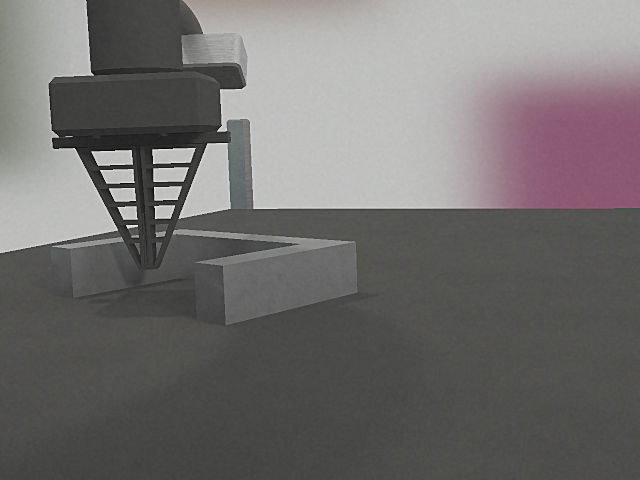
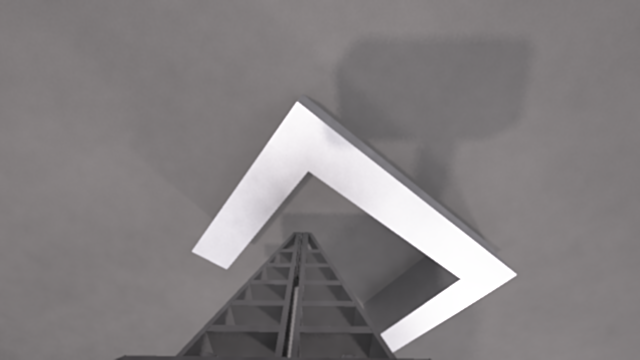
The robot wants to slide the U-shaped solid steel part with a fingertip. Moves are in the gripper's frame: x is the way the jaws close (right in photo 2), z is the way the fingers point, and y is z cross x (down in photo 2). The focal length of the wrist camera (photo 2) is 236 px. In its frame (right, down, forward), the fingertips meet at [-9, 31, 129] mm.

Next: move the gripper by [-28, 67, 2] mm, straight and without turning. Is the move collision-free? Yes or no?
Yes
